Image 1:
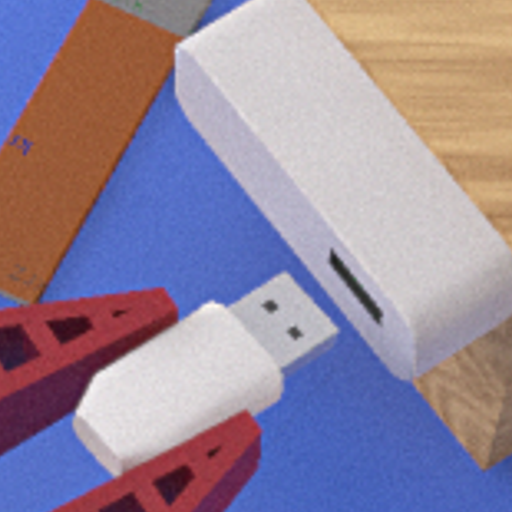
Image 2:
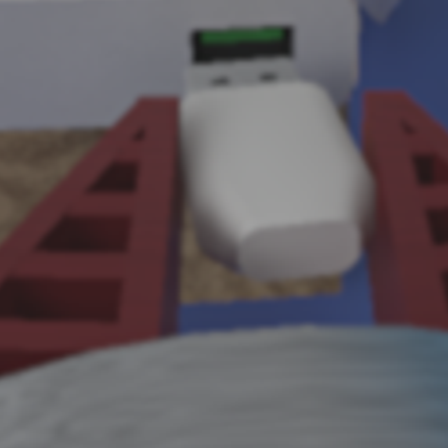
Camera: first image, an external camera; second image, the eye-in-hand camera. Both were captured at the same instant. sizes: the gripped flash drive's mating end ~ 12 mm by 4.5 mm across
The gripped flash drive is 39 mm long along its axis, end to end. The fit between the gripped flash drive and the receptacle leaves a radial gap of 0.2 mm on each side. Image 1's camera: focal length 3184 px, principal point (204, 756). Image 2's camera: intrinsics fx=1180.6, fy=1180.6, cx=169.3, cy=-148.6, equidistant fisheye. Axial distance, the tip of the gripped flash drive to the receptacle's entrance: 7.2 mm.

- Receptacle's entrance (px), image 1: (355, 287)
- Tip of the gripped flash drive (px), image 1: (309, 308)
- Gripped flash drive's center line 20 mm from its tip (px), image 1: (203, 377)
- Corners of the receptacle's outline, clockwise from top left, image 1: (330, 246), (383, 312), (380, 328), (328, 263)
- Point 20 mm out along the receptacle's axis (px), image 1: (241, 360)
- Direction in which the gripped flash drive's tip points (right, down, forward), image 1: [0.75, -0.53, 0.39]
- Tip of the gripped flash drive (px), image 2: (237, 79)
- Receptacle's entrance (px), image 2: (242, 45)
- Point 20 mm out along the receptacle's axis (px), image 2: (256, 141)
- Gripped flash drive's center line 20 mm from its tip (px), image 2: (264, 154)
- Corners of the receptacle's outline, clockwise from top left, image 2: (189, 29), (295, 24), (295, 60), (191, 65)
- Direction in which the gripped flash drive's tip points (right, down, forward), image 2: [-0.08, -0.19, 0.98]
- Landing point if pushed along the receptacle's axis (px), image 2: (233, 47)
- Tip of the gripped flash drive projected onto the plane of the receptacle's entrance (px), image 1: (350, 282)

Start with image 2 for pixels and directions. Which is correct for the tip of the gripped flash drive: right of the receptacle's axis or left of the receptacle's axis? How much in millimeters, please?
1.1 mm left

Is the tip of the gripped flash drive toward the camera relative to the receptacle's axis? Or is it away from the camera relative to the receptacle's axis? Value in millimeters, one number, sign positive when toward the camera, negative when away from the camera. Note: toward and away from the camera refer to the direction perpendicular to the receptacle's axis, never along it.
-0.2

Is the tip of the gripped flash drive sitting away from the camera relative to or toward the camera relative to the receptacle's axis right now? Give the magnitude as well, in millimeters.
0.2 mm away

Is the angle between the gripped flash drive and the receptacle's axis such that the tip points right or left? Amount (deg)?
5° left

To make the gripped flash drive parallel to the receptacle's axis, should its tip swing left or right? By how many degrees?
5° right

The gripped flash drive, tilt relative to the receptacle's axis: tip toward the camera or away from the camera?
Away

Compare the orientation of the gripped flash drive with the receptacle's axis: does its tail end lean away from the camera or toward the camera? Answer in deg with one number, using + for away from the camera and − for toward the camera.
-10

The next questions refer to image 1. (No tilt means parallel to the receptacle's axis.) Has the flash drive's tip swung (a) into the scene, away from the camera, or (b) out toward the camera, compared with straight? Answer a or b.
a
